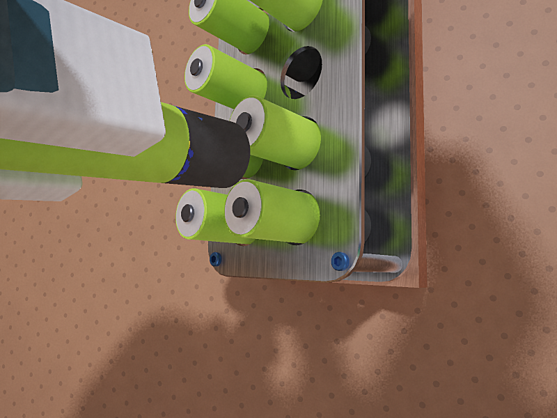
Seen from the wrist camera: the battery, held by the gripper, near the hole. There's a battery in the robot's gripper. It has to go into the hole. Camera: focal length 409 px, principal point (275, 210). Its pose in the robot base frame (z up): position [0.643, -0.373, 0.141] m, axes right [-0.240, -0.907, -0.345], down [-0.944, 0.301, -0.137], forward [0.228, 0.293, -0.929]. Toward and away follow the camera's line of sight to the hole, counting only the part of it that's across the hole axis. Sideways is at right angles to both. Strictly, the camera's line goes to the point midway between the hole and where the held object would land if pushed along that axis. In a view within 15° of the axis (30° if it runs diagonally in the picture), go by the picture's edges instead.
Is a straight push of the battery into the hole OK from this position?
No. Tilt the battery's rear end 3° toward the top of the picture and 8° further from the camera, pivoting on its tip. Move the battery 26 mm toward the top of the picture and 22 mm further from the camera. Then push it straight in.
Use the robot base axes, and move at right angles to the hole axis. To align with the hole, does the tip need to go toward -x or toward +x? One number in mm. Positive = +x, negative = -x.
34
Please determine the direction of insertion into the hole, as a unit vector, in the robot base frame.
[-0.11, -0.36, -0.93]
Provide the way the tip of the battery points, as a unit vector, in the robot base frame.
[0.02, -0.31, -0.95]
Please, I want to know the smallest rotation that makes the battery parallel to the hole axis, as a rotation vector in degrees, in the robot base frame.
[-3, 7, -2]
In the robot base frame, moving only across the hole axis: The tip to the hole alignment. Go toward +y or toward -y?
-y
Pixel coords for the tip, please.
(226, 155)
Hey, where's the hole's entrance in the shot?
(300, 72)
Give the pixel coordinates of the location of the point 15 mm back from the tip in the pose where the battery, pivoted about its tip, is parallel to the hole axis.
(165, 137)
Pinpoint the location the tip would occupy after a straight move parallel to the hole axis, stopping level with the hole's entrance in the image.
(316, 181)
